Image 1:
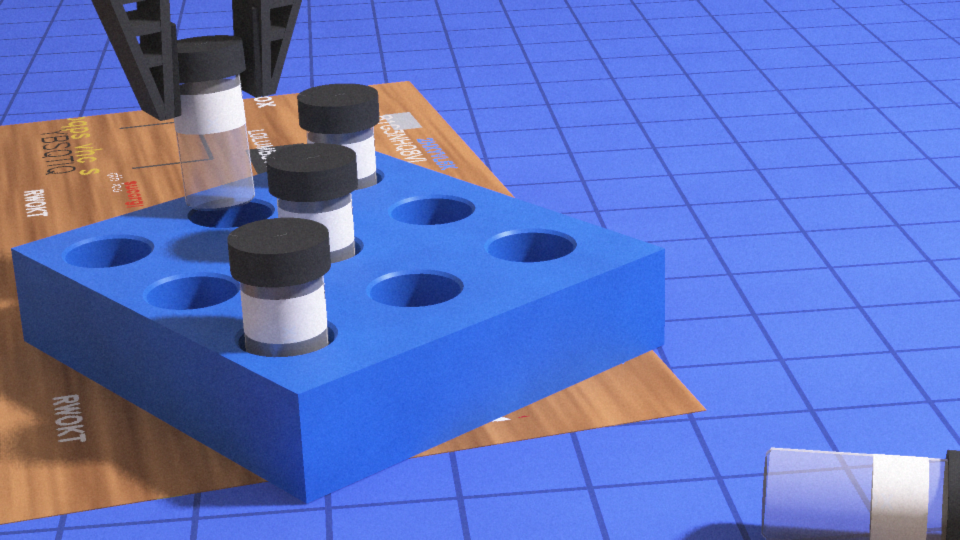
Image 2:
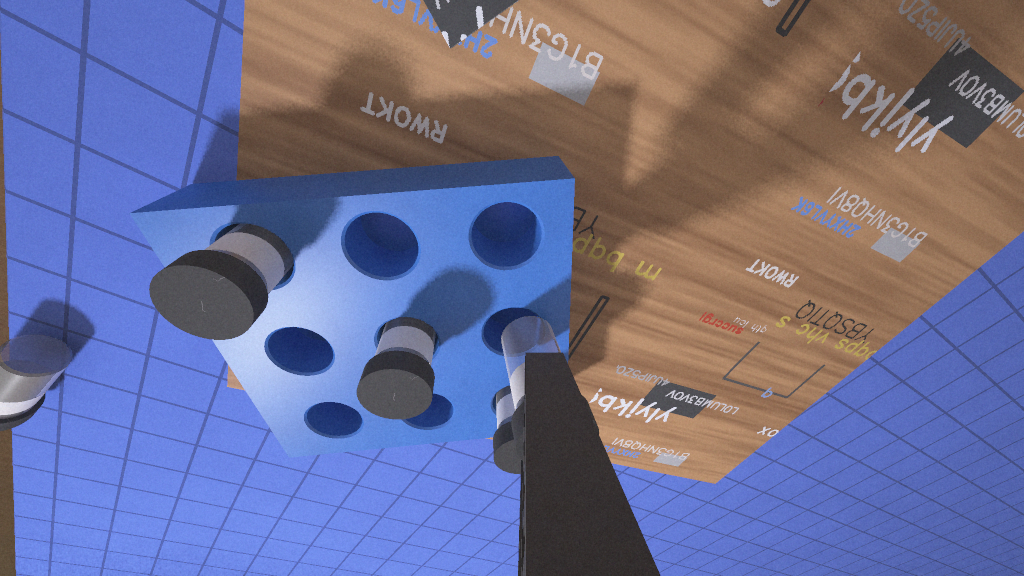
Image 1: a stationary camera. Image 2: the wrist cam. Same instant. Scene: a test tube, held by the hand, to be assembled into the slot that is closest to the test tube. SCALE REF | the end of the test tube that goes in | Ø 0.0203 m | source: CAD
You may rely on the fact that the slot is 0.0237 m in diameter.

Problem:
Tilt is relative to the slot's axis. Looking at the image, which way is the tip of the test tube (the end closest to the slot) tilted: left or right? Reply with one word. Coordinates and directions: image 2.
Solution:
left
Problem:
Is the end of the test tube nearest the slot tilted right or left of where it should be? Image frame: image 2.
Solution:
left
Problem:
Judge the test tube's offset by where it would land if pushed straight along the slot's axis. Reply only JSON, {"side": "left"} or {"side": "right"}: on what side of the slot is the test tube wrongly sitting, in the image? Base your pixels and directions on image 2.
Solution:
{"side": "right"}
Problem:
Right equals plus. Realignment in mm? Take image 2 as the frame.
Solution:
-4.9 mm
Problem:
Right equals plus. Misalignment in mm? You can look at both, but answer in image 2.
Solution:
4.9 mm
